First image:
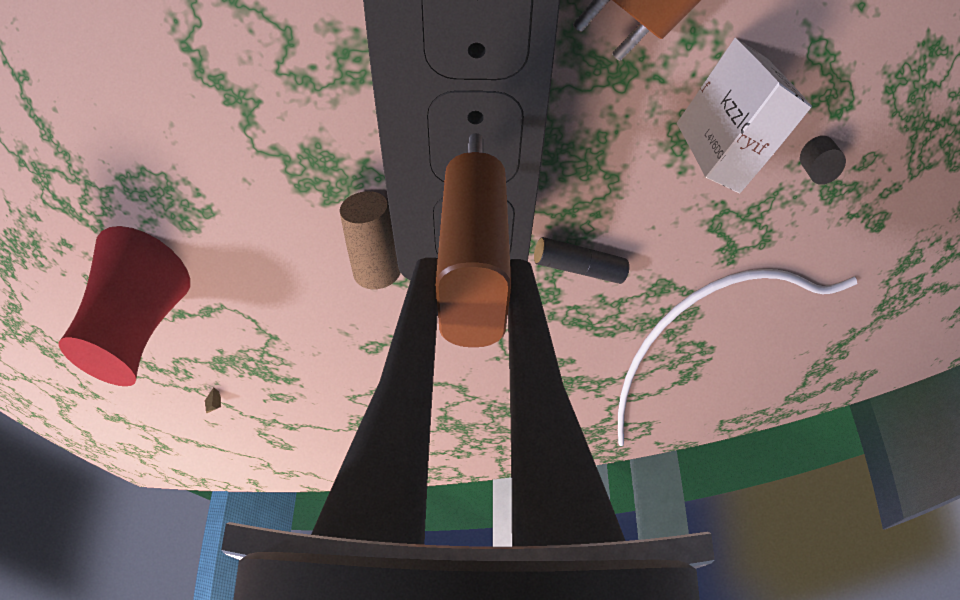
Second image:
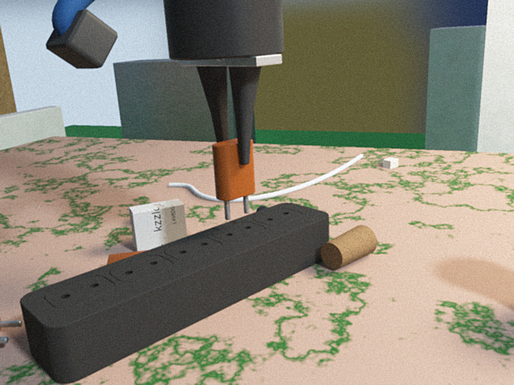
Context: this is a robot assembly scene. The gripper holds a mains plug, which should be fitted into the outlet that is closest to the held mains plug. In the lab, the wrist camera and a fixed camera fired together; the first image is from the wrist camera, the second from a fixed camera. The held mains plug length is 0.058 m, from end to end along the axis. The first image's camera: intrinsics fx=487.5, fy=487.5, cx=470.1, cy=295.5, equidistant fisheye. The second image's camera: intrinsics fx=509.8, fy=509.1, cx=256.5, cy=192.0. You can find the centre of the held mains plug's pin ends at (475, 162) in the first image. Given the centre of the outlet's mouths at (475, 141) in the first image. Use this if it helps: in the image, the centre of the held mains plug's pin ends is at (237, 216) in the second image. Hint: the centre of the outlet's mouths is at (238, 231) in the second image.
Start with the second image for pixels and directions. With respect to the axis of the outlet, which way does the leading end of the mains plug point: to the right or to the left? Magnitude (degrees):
0 deg
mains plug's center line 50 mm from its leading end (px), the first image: (473, 284)
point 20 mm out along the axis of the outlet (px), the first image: (474, 177)
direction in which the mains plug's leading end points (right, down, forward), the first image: [0.02, -0.79, 0.61]
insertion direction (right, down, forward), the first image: [0.02, -0.79, 0.62]
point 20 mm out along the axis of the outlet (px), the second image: (237, 206)
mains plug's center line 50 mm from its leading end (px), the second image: (233, 153)
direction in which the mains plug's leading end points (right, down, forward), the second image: [0.05, 0.95, 0.29]
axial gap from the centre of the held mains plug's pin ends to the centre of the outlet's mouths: 12 mm
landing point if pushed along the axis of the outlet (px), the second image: (238, 231)
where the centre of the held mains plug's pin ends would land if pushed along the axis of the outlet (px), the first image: (476, 141)
